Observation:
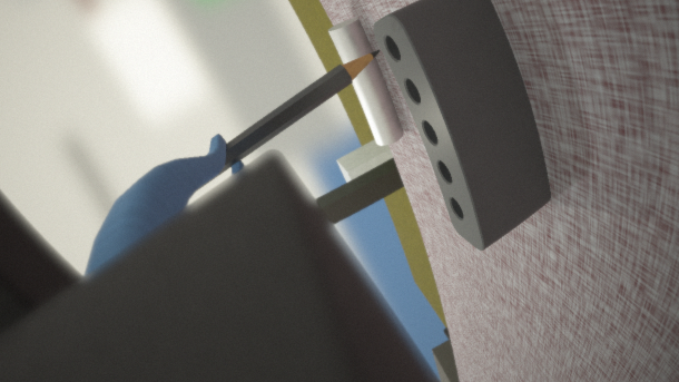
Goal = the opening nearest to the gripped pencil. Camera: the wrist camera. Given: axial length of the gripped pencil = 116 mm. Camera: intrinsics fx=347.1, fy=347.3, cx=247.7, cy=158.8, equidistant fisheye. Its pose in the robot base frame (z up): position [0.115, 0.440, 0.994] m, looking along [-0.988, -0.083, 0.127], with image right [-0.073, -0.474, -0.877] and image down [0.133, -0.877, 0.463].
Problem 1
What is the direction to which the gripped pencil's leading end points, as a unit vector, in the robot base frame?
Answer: [0.03, 0.12, -0.99]
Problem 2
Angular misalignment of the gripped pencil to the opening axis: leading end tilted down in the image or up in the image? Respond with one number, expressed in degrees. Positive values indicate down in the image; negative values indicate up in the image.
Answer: -7
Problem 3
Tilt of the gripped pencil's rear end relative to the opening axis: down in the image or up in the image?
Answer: Down
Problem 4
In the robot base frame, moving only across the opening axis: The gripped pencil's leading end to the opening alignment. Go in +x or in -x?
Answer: -x
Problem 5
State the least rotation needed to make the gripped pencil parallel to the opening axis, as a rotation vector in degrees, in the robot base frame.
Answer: [-7, 2, 0]
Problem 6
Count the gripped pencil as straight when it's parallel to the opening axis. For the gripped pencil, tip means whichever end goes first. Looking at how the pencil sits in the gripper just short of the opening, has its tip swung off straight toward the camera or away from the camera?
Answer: Its tip has swung 2° toward the camera.
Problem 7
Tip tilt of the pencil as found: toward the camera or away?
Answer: As found, the tip is tilted 2° toward the camera.
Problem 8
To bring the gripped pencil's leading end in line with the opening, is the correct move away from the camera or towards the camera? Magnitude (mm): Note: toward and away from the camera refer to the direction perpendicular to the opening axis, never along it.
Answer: Away, 4.7 mm
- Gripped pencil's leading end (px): (379, 50)
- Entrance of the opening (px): (392, 48)
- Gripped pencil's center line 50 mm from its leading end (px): (282, 117)
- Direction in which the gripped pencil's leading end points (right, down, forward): [0.81, -0.56, -0.17]
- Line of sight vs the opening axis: 68 degrees
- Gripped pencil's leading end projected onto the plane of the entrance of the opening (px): (393, 43)
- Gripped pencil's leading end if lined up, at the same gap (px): (378, 55)
